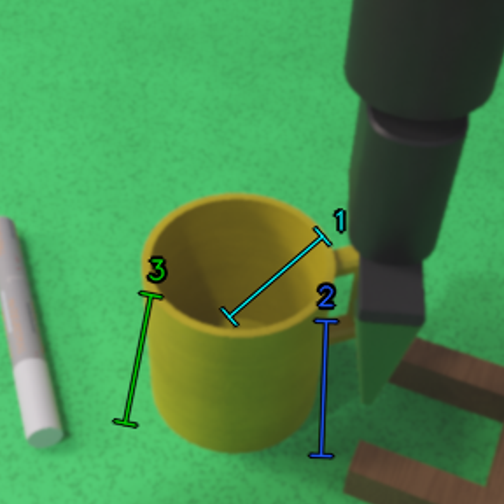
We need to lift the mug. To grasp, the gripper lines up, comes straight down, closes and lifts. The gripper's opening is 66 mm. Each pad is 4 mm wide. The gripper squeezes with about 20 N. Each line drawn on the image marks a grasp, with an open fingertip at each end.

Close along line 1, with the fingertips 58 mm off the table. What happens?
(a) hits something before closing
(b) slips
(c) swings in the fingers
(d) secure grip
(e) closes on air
d
